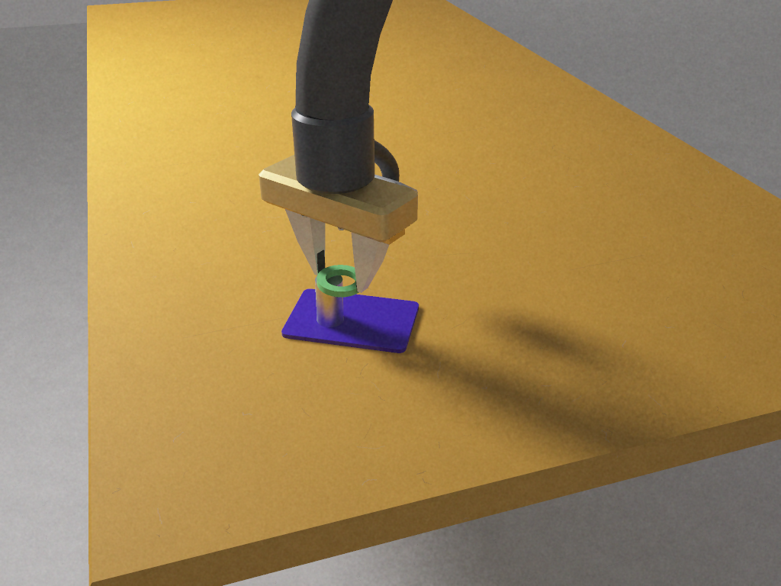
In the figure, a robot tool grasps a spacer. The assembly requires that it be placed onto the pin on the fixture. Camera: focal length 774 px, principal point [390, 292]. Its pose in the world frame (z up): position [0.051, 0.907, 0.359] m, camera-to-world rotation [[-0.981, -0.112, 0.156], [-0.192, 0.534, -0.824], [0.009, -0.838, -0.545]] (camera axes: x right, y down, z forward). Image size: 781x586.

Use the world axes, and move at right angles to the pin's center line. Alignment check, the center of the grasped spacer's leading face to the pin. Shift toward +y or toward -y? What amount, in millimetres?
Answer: 5.7 mm -y
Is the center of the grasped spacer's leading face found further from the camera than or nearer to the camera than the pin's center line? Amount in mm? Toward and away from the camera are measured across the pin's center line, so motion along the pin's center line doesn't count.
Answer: 8.4 mm nearer
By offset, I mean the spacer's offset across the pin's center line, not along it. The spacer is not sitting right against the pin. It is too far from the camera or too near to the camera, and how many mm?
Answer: Too near to the camera, by 8.4 mm.
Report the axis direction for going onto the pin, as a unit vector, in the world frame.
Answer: [0.00, 0.00, -1.00]
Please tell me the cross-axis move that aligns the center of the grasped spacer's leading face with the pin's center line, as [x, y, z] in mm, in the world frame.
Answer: [11.0, -5.7, 0.0]
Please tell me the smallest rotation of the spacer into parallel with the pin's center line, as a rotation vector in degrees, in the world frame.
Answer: [1, 3, 0]
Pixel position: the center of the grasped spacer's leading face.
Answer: [340, 283]
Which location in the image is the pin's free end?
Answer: [328, 279]
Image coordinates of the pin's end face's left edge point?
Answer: [314, 279]
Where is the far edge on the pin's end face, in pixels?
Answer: [328, 272]
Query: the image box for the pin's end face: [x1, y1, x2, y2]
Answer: [315, 272, 342, 286]
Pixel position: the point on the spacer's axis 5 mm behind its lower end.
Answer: [340, 278]
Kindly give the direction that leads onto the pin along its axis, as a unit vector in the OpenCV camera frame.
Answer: [-0.01, 0.84, 0.55]
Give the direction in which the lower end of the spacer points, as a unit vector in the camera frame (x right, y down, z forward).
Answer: [-0.05, 0.82, 0.57]
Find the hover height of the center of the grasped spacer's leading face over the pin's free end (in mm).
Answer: 1.0
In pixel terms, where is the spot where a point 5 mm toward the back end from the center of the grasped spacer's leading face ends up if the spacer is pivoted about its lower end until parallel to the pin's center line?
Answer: [340, 278]
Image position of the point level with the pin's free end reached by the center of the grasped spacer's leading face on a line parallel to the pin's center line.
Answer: [340, 284]
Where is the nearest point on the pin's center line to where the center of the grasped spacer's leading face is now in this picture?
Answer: [328, 278]
